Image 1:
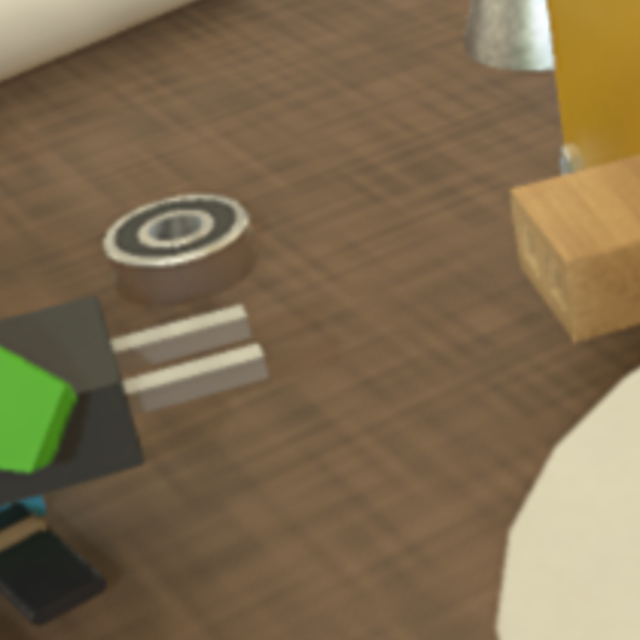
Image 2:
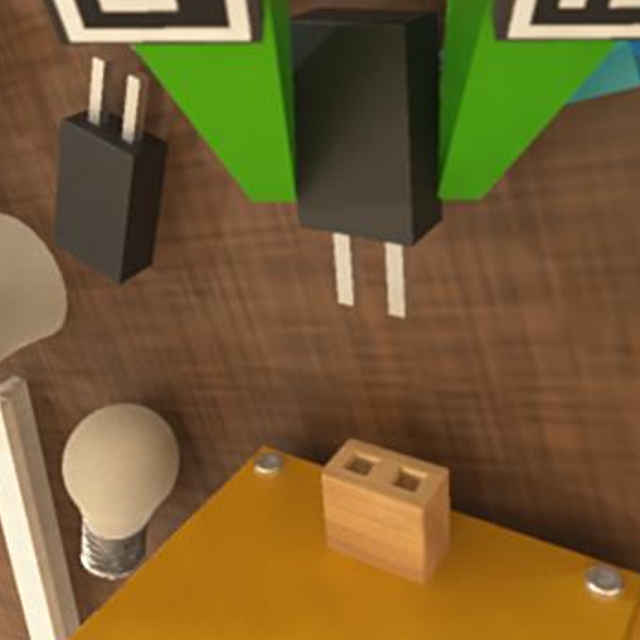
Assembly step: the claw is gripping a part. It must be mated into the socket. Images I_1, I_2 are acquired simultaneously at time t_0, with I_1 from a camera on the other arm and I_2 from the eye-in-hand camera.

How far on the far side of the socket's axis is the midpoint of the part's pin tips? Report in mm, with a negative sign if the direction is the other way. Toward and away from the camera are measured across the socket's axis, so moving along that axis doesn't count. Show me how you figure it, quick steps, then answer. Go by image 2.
Image 2: tip at (375, 306), socket at (384, 471)
Image 1: tip at (254, 340), socket at (541, 264)
Let g be the gap along the axis, d the offset away from image 2's camera, and s the offset to the right in image 2
s ≈ -0.1 mm
In image 2 it looks 22.0 mm out along the axis: 0.77 g + 0.63 d = 22.0
In image 1 it looks -0.3 mm across the axis (down is positive): 1.0 d = -0.3
Solving: g = 28.8 mm, d = -0.3 mm
Answer: -0.3

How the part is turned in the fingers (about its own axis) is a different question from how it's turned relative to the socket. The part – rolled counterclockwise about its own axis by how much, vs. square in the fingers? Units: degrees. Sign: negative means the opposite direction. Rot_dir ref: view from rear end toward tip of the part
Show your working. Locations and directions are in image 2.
Across its tip, its midline runs from (343, 298) to (408, 313)
Square in the fingers, that would run from (337, 308) to (412, 303)
So it's rolled about 31° clockwise
Answer: -31
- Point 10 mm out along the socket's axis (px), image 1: (445, 291)
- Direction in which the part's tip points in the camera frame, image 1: [0.91, -0.26, 0.32]
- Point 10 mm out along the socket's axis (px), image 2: (381, 416)
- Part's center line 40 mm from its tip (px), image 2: (358, 17)
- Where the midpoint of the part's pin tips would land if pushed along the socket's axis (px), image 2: (384, 472)
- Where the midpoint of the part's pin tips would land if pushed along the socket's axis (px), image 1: (541, 261)
